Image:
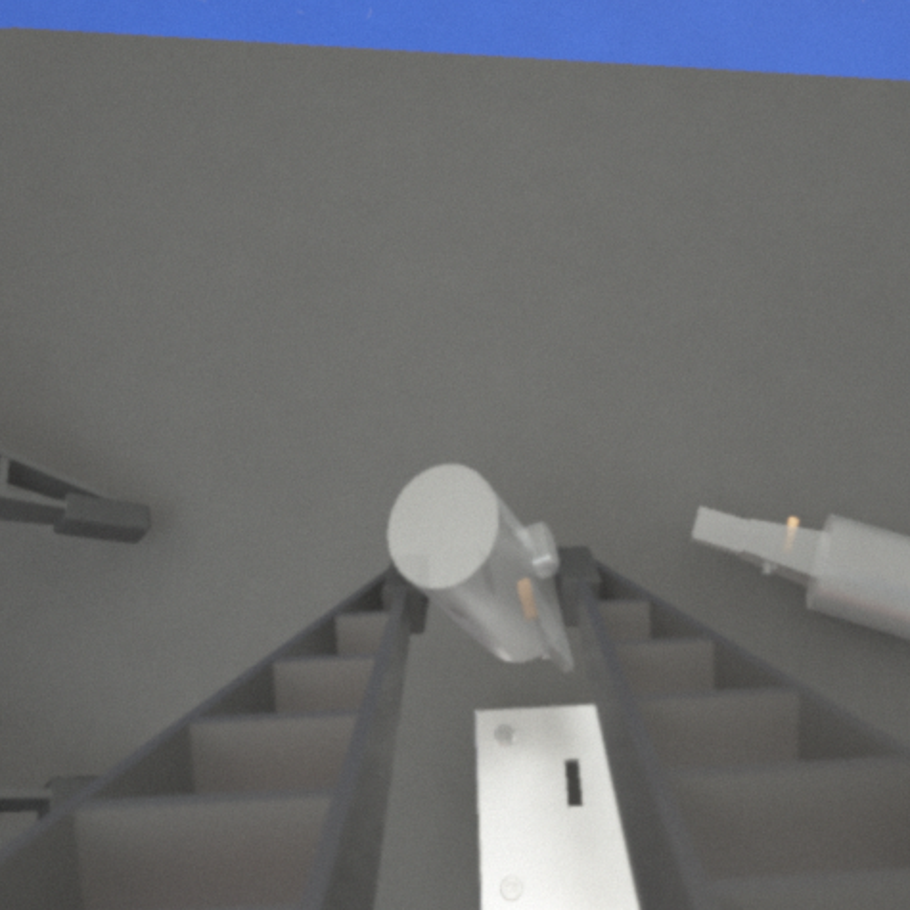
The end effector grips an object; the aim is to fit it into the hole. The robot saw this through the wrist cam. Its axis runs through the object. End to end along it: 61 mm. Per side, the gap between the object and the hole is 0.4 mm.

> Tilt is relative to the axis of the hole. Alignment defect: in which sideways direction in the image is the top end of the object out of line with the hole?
Left

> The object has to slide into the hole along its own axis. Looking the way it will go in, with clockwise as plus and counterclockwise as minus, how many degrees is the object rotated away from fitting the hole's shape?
-10°

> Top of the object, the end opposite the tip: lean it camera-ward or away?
Away

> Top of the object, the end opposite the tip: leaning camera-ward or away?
Camera-ward

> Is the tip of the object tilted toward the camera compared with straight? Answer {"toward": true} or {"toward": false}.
{"toward": false}

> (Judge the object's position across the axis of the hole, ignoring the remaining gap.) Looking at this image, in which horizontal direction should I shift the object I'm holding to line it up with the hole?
To the right.

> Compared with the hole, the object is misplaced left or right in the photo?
Left

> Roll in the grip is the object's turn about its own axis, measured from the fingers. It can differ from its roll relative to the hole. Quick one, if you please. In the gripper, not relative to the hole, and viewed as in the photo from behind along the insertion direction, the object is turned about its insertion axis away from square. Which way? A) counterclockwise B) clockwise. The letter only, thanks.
A

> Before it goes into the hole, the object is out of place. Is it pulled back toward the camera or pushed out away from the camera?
Pushed out
